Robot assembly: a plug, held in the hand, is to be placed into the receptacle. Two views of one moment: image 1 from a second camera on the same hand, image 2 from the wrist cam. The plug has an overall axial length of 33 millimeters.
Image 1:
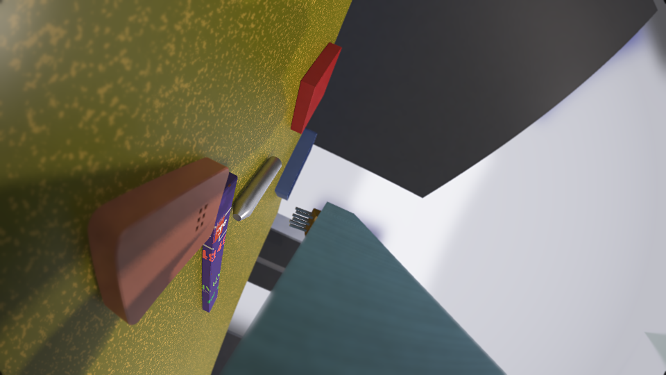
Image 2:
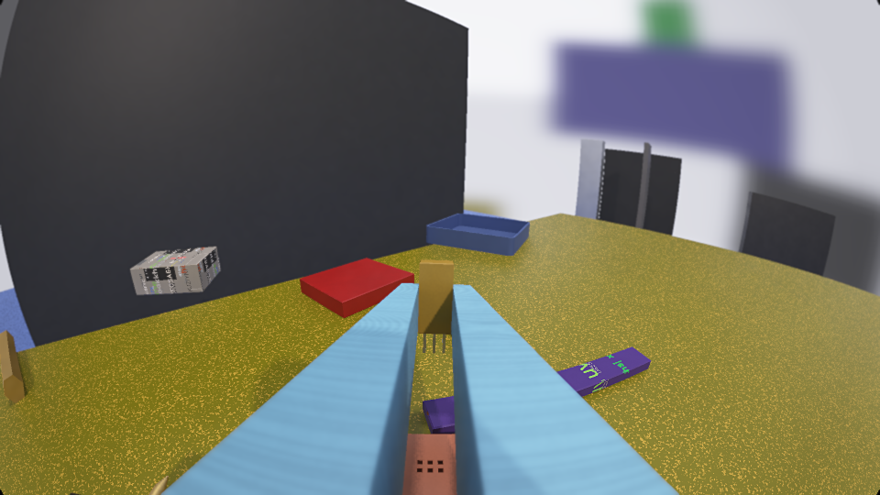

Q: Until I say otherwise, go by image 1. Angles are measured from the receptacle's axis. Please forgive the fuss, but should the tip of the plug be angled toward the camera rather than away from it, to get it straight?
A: No

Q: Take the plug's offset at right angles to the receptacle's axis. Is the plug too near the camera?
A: No

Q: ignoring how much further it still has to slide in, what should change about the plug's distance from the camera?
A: make it closer

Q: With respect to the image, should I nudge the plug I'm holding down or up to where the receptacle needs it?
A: down

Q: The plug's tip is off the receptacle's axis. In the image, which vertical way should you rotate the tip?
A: Up
